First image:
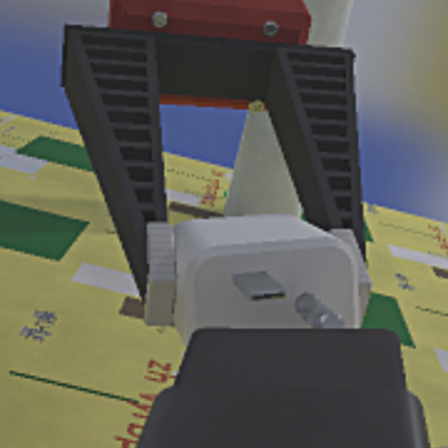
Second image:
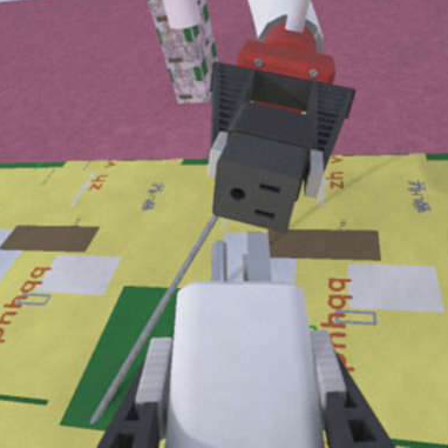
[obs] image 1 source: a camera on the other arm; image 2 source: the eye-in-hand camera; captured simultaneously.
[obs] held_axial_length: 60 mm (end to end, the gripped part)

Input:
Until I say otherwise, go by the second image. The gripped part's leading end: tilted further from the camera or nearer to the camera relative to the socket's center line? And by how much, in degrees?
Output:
8° nearer
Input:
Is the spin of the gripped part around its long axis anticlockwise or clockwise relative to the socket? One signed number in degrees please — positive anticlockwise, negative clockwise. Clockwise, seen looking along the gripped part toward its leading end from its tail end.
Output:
-1
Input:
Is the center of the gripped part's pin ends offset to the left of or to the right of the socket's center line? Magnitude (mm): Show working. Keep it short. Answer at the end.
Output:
Leading end at (238, 243), socket at (253, 198)
Gap along the axis ≈ 24.4 mm
Pushed straight in, it lands at (255, 194)
Its miss has a component of 0.5 px to the right
Scale that way ≈ 2.77 px/mm
Offset = 0.5 / 2.77 = 0.2 mm
So: 0.2 mm right
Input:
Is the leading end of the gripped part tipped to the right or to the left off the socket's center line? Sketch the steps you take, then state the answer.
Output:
Leading end at (238, 243)
50 mm back along its center line: (243, 434)
If it were straight, that would be at (179, 413)
The difference has a component of 68.9 px to the right
At about 4.5 px/mm, that's 68.9 / 4.5 = 15.3 mm
Its tail end leans asin(15.3 / 50) = 18° that way, so its leading end points to the left
So: Left
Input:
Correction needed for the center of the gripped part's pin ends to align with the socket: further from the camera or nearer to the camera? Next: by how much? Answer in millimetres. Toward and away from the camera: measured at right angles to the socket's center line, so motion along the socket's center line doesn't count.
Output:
2.2 mm further
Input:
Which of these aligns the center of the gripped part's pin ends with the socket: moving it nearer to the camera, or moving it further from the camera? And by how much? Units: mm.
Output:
2.2 mm further
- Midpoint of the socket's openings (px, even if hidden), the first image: (295, 417)
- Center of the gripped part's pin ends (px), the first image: (299, 330)
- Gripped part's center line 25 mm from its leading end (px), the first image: (268, 299)
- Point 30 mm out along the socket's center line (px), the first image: (303, 328)
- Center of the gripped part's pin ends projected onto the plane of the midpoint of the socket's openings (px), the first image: (292, 403)
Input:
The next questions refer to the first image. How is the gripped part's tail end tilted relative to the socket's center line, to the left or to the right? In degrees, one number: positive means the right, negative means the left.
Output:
-16
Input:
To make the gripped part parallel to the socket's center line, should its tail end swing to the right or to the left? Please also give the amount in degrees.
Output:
16° right
